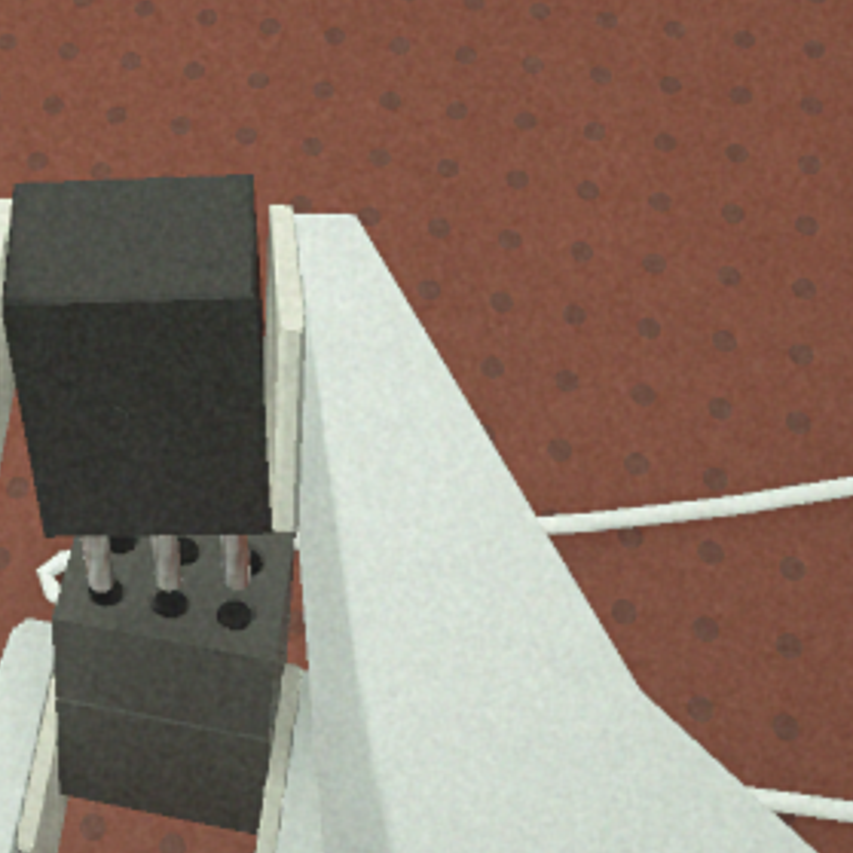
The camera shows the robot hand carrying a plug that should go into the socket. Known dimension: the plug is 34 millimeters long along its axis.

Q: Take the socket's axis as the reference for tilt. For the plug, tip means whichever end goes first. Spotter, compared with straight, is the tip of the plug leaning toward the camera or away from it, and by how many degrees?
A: Away from the camera, 2°

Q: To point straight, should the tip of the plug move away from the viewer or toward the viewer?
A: toward

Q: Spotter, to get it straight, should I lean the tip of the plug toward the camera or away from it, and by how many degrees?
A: Toward the camera, 2°

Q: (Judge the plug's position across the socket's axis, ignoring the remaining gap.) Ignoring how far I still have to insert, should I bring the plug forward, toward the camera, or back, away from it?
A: I should bring it back.

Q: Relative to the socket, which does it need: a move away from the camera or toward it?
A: away

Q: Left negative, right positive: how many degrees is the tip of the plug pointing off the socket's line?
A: 5°

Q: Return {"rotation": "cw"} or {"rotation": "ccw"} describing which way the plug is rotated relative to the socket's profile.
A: {"rotation": "ccw"}
